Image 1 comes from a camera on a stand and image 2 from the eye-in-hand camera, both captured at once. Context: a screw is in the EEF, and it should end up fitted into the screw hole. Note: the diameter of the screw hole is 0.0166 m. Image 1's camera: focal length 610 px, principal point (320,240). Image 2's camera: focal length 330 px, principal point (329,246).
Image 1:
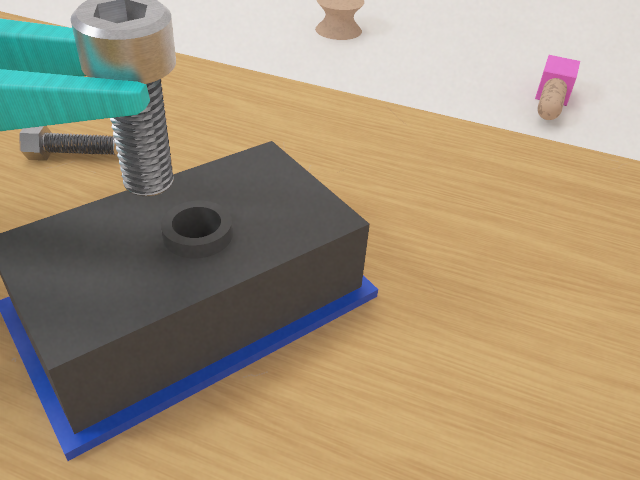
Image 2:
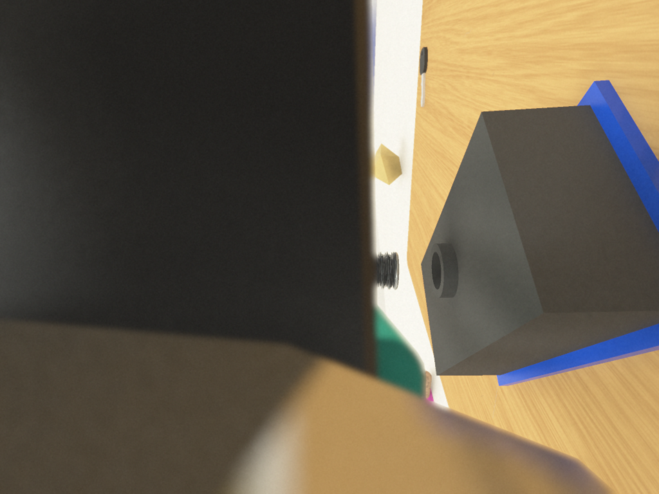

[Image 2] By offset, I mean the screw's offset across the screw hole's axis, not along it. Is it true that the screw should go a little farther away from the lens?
Yes
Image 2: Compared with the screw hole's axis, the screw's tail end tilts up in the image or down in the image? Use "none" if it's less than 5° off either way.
none
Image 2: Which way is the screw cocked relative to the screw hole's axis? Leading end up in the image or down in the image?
down
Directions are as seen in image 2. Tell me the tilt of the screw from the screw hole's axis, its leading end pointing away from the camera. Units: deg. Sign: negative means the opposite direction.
-1
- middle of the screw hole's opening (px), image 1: (196,222)
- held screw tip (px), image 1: (148,181)
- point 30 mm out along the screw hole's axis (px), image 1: (188,147)
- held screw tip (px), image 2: (396,270)
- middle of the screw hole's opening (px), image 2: (436,270)
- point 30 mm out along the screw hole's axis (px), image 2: (367,272)
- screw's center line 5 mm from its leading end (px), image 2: (384,270)
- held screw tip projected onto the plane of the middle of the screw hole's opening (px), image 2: (444,269)
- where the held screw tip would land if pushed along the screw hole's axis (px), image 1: (156,226)
